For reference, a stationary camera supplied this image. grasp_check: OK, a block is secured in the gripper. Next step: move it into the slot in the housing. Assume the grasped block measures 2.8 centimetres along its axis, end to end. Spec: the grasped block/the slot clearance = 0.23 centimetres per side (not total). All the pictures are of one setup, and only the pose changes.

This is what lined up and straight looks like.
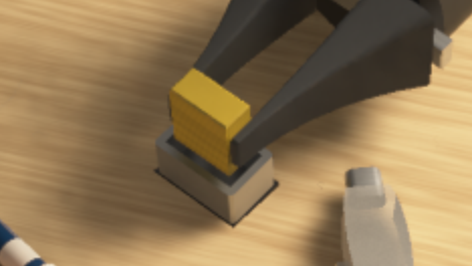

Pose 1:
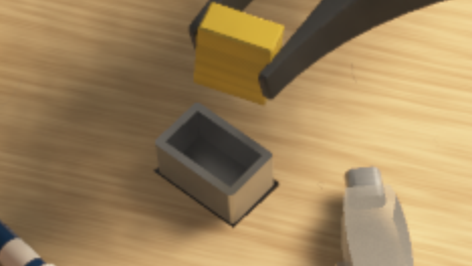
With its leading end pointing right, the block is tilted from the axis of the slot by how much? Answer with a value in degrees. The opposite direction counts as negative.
-6.4
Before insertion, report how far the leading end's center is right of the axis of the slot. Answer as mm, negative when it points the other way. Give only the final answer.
+9
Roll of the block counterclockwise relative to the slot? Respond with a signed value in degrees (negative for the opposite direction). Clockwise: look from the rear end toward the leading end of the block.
+21.0
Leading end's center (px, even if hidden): (235, 82)

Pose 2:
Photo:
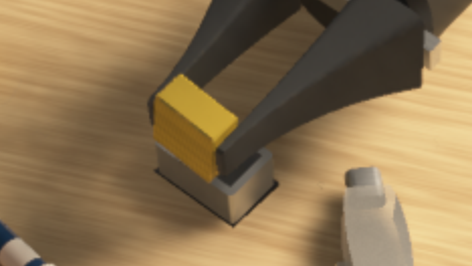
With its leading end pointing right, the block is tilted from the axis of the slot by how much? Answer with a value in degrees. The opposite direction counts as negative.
-5.1
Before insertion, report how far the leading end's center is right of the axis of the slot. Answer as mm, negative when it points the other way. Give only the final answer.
-7
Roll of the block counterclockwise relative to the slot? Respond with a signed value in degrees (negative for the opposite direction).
0.0
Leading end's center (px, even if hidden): (193, 150)

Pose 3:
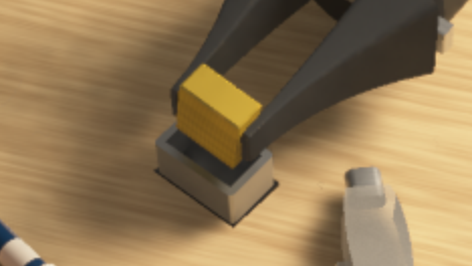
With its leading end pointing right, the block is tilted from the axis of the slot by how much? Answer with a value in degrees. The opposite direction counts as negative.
-5.8
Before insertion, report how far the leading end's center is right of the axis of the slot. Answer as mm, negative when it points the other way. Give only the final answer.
+1
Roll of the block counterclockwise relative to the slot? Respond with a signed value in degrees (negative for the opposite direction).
+2.7
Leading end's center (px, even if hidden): (215, 137)

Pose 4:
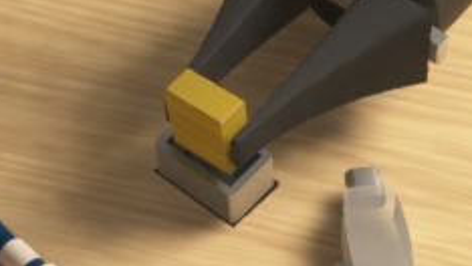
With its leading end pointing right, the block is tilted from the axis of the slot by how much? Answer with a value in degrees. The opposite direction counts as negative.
+3.7
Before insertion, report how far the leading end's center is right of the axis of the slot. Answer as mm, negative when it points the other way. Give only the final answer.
0
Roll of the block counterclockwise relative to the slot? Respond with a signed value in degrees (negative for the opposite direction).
+1.2
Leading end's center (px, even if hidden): (213, 147)

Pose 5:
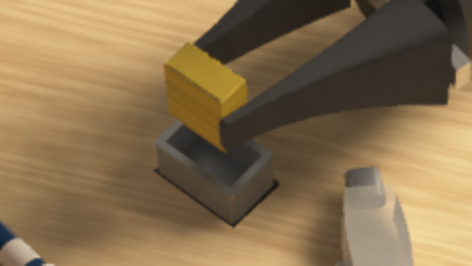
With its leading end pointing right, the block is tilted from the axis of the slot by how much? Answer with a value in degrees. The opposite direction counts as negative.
+0.1
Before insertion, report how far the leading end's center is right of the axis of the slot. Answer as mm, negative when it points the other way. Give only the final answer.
-1
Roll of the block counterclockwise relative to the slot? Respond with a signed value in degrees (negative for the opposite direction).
0.0
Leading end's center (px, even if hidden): (209, 123)

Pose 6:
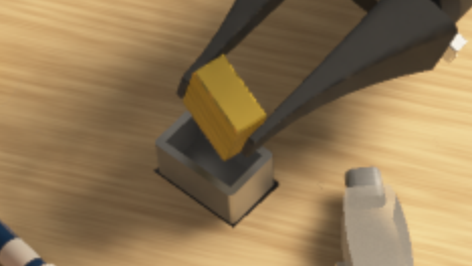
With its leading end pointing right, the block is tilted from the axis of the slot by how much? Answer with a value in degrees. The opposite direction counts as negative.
-9.9
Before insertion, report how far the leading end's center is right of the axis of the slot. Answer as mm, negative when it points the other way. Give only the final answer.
+2
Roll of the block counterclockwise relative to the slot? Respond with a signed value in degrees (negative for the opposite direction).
-13.2
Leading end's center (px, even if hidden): (217, 123)

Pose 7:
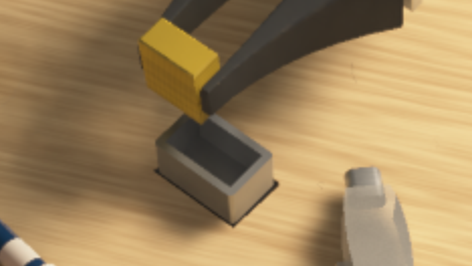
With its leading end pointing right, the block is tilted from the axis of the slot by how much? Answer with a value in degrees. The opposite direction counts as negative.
+2.1
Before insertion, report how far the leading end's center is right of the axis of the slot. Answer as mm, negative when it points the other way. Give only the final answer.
-8
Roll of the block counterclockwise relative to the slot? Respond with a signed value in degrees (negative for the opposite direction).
0.0
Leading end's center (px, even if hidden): (185, 95)
